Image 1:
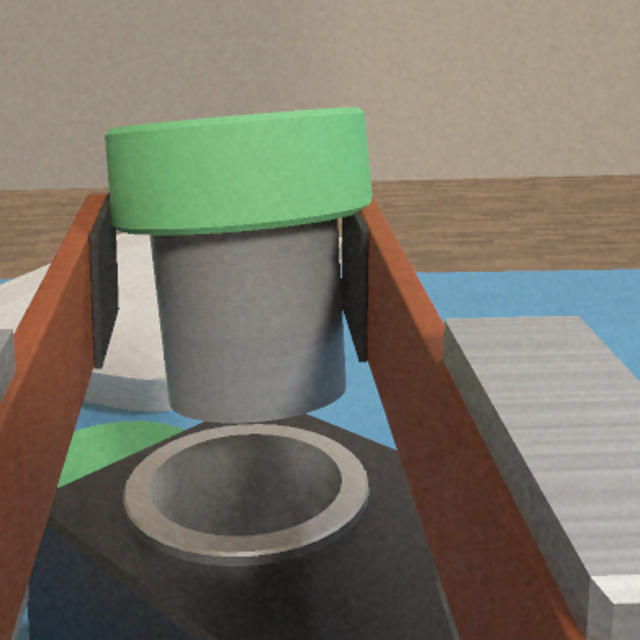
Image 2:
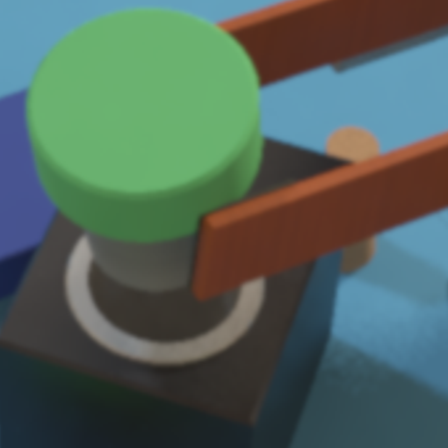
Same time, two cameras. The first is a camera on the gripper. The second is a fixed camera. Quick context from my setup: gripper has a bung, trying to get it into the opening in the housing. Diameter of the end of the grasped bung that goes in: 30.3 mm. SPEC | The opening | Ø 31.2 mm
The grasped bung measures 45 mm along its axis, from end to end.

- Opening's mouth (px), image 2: (164,279)
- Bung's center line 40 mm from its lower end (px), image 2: (143,112)
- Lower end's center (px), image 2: (158,227)

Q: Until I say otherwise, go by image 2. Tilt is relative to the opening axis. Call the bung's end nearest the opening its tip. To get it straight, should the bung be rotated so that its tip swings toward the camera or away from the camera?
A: Toward the camera

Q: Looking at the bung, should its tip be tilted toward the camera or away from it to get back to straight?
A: toward
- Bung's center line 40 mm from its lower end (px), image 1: (237,145)

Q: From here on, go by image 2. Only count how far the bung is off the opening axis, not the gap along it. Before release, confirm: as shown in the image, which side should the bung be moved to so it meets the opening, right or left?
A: Right

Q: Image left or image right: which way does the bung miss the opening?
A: Image left

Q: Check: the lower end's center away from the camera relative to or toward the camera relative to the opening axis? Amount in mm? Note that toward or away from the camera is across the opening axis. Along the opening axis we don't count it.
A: Away, 2.0 mm

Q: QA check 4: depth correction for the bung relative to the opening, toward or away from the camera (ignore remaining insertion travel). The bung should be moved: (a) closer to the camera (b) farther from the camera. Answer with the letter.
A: a
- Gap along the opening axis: 14.3 mm
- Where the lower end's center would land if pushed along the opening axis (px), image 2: (156,270)
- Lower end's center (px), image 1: (257,392)
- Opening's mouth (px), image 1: (245,479)
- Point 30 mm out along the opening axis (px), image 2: (168,186)
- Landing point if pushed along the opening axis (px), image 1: (261,477)

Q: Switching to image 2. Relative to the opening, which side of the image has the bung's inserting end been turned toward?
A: Right

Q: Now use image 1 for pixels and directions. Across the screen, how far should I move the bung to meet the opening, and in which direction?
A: 2.6 mm to the left
